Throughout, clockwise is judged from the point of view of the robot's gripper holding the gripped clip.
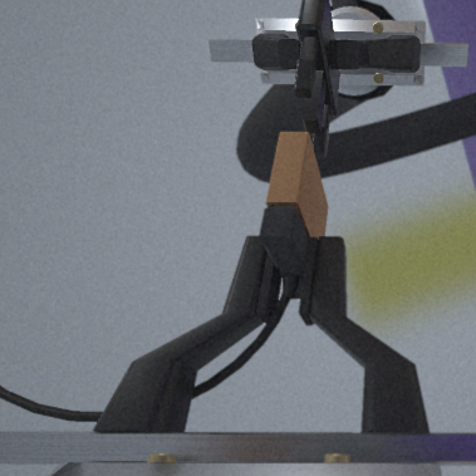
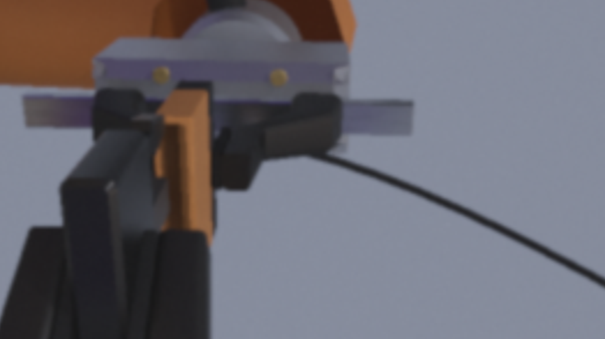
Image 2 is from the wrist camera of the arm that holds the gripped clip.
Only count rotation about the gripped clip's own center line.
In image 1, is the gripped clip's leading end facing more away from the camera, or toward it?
Toward
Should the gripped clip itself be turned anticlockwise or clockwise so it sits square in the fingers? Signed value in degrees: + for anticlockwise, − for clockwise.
0.0
